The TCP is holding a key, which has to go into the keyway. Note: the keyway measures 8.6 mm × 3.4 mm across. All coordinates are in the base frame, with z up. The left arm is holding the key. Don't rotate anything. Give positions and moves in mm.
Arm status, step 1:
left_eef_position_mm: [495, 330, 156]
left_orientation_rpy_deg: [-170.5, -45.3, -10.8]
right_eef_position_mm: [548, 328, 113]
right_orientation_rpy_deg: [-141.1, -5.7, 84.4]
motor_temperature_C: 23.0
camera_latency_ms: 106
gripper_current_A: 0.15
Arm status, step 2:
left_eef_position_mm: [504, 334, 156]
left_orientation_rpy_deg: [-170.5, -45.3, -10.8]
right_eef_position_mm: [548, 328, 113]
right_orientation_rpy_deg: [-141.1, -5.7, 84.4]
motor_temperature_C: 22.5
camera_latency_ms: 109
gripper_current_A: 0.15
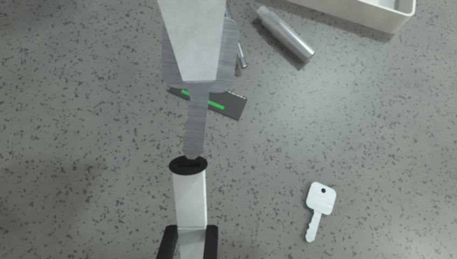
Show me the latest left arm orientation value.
[-170.5, -45.3, -10.8]
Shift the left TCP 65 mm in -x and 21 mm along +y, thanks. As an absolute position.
[439, 355, 156]
